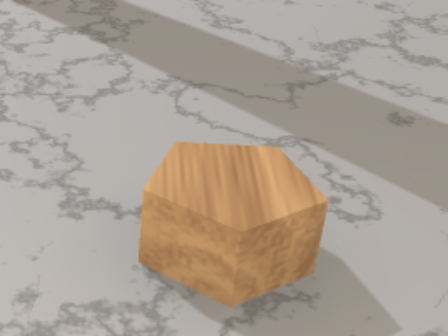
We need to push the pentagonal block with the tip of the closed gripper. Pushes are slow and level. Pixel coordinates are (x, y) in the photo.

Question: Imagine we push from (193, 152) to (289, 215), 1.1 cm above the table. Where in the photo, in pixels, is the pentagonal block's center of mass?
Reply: (227, 216)

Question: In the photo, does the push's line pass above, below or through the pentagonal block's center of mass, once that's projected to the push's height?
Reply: Above it

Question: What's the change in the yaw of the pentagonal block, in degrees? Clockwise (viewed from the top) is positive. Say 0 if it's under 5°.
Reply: 36
